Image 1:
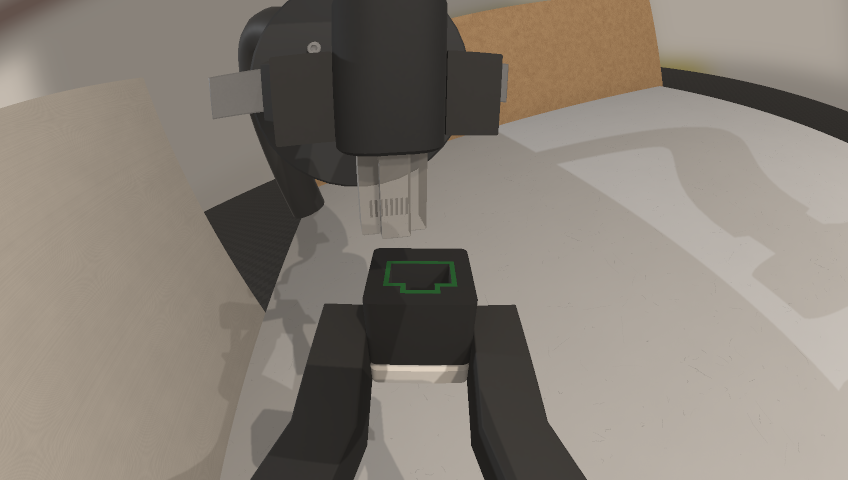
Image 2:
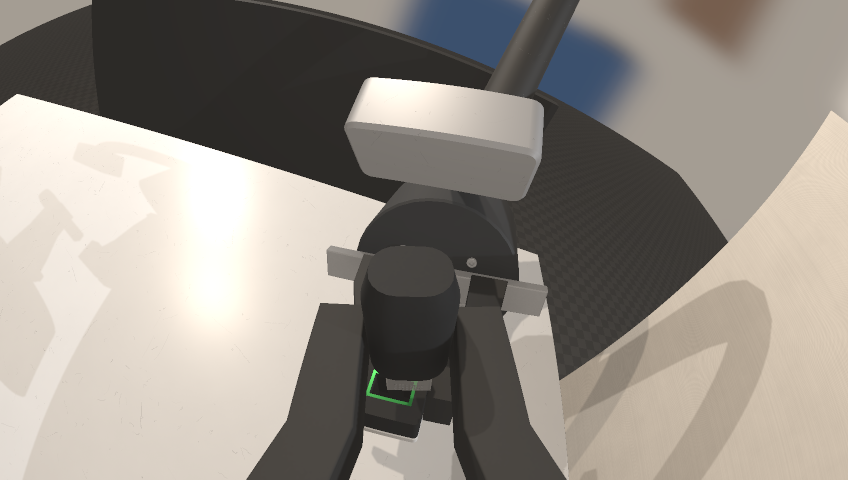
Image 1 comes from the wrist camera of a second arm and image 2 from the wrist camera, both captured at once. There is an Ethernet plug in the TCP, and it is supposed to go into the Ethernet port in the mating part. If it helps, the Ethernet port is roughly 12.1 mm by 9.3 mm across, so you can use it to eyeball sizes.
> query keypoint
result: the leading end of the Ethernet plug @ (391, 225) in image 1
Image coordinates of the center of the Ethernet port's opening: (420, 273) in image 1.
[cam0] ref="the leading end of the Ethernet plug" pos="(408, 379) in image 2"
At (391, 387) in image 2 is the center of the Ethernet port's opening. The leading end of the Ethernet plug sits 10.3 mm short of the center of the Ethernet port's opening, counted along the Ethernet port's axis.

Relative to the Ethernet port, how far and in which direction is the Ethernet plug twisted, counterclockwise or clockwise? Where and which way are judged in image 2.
It's twisted 13° counterclockwise.
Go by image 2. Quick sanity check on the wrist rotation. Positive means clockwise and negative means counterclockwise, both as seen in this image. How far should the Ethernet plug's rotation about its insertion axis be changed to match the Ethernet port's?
13°
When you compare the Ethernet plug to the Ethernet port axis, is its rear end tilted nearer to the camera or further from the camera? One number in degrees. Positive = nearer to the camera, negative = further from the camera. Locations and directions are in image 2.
0
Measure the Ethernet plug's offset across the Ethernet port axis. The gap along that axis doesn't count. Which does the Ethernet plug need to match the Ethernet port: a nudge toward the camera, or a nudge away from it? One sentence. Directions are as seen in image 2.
It needs a nudge away from the camera.
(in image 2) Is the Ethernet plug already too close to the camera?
Yes
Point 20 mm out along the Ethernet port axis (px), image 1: (421, 176)
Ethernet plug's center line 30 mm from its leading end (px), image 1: (389, 58)
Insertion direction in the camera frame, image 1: [-0.01, 0.88, 0.47]
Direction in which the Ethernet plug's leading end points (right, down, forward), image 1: [-0.01, 0.88, 0.47]
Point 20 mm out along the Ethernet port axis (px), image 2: (389, 357)
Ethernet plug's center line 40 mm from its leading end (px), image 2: (410, 288)
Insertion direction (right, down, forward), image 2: [-0.04, 0.73, 0.68]
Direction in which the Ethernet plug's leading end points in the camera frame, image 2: [-0.04, 0.73, 0.68]
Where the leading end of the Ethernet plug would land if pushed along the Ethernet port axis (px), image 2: (408, 393)
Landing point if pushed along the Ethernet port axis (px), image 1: (393, 271)
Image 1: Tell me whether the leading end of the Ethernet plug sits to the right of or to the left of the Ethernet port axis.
Left
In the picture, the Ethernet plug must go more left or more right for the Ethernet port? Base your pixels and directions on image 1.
More right
